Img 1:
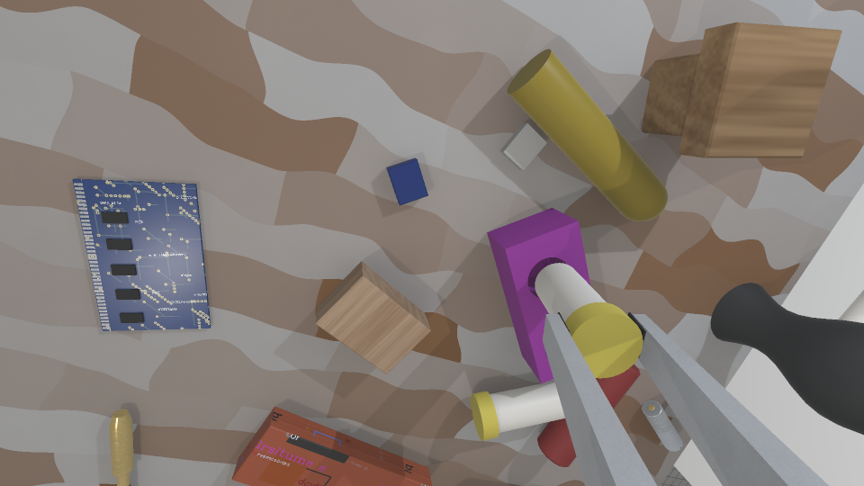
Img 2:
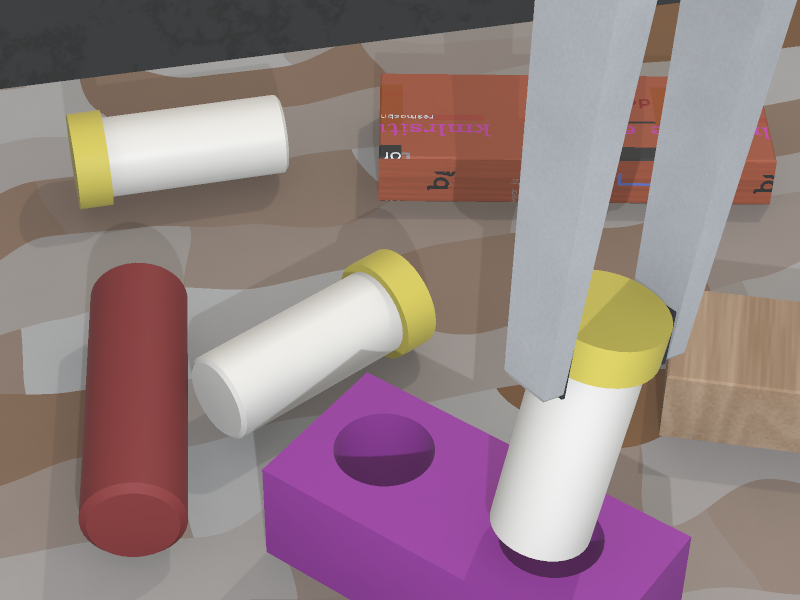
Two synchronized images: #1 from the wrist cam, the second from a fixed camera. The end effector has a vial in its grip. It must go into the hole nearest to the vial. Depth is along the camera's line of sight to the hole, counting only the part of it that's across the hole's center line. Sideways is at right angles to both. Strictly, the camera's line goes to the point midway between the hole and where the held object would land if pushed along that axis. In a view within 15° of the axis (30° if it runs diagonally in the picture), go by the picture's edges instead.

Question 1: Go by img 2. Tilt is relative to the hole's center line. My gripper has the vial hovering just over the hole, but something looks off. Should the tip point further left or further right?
Further right.

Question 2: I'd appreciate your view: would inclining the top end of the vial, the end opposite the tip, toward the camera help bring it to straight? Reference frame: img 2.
Yes

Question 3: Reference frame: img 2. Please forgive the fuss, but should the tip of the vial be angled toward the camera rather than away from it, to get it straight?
No

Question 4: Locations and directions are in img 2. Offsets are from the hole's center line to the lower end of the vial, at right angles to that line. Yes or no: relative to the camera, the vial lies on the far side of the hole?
No

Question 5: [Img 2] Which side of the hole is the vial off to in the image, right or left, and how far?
Left, 3.0 mm

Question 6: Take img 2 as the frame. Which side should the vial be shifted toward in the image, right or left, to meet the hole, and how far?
Right, 3.0 mm

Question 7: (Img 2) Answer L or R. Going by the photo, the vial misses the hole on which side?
L
